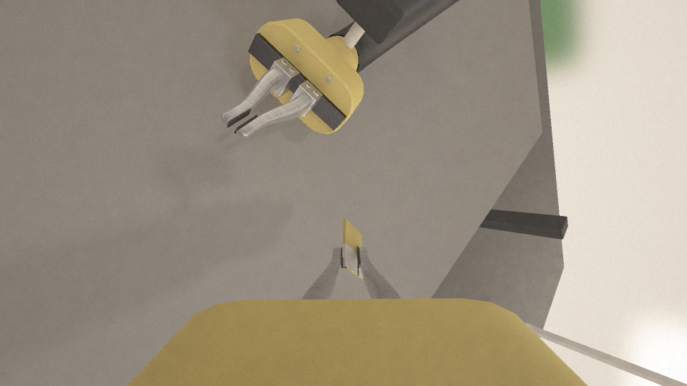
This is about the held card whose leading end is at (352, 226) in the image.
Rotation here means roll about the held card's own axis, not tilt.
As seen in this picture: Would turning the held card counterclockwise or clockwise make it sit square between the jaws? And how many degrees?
27° clockwise
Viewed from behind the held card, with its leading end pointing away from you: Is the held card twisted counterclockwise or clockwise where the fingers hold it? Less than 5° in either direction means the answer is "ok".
Counterclockwise
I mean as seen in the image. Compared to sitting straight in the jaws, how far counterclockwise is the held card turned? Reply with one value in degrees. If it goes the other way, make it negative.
27
